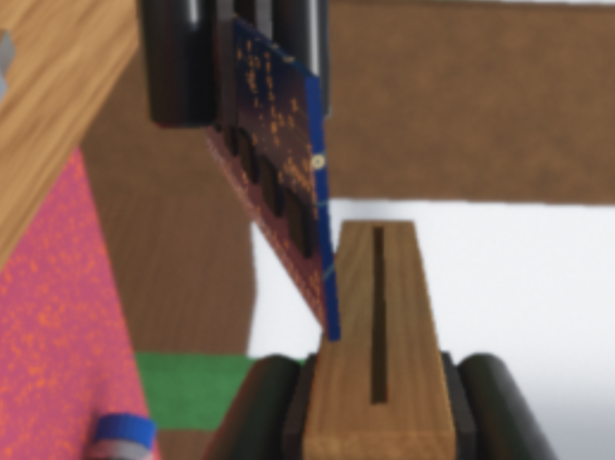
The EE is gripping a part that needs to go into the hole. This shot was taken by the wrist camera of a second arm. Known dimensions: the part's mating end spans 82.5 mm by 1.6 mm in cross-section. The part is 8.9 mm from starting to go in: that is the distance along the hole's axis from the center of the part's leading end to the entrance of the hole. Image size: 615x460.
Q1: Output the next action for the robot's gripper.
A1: Tilt the part's tail end 3 degrees right and 10 degrees to the far side, pivoting on its leading end. Turn it 20 degrees clockwise, as seen from its tail end. Move the part 19 mm right and 10 mm to the near side. Then push it straight in.
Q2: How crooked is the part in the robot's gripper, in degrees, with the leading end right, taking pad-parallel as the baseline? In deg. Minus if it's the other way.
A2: 6
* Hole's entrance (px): (378, 290)
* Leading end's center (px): (258, 222)
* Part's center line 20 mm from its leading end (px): (243, 103)
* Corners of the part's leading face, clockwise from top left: (209, 152), (216, 151), (336, 333), (324, 336)
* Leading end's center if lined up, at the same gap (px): (378, 235)
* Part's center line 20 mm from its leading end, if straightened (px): (252, 98)
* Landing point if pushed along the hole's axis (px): (260, 274)
